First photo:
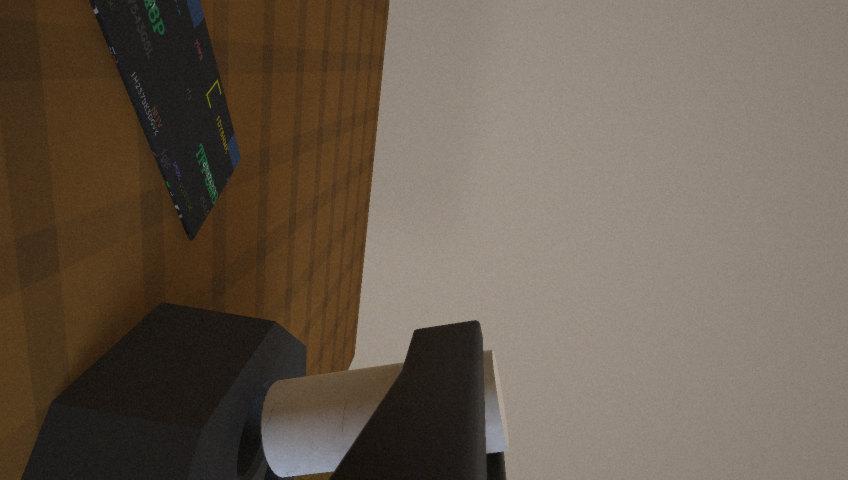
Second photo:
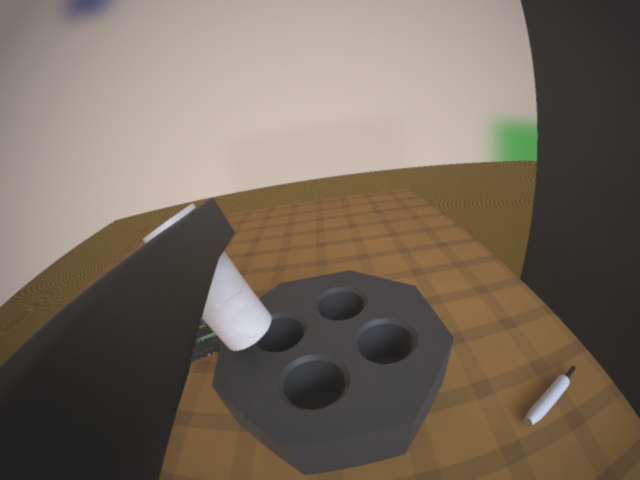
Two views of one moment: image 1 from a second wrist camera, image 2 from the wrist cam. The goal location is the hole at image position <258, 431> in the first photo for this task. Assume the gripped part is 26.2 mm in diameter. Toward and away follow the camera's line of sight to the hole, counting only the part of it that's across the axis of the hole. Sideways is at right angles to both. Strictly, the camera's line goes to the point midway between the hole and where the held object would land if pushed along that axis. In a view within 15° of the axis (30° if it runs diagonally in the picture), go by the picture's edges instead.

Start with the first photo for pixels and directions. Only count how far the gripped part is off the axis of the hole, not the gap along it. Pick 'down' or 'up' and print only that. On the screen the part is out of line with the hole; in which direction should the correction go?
down
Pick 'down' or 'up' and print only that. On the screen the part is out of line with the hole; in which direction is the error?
up
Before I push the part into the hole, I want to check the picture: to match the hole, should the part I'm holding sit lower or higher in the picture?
lower
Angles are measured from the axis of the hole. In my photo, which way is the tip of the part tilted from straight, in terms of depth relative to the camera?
Away from the camera
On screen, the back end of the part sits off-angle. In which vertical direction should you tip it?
Down
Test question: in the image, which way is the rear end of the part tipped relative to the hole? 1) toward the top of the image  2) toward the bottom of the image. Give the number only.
1
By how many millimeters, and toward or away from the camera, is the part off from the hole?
14.2 mm toward the camera.
